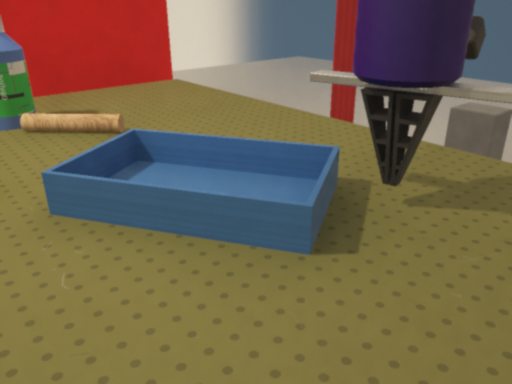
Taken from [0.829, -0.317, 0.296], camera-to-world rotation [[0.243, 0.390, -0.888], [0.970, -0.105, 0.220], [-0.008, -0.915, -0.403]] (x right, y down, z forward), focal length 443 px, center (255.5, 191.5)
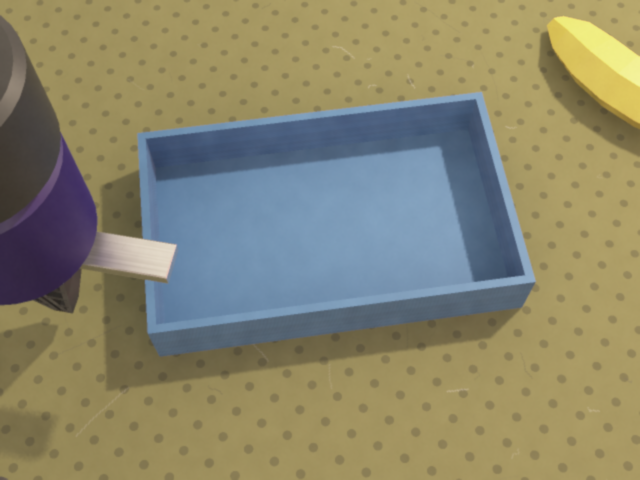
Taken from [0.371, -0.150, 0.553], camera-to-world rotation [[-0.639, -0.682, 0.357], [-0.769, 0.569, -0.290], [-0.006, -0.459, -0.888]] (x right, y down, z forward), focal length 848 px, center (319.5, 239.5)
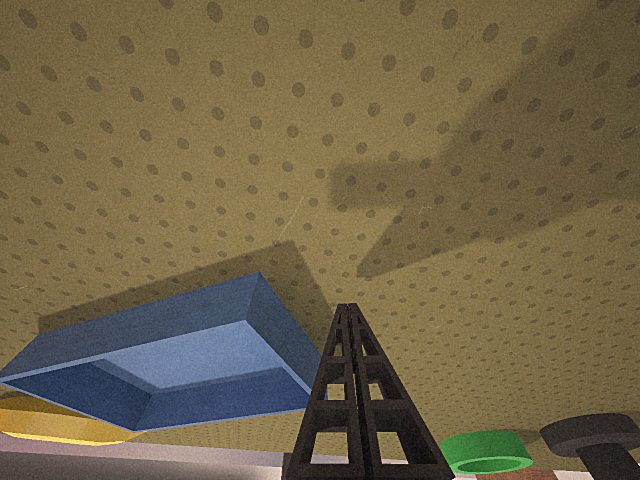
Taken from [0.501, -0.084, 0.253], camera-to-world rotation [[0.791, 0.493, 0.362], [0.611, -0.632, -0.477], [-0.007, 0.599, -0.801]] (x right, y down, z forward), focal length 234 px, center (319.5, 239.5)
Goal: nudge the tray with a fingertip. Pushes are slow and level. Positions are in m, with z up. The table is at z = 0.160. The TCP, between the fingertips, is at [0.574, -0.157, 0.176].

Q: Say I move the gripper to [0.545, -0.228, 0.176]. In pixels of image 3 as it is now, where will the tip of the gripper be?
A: [236, 346]

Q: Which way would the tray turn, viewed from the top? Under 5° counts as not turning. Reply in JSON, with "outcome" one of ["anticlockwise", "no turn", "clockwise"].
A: {"outcome": "no turn"}
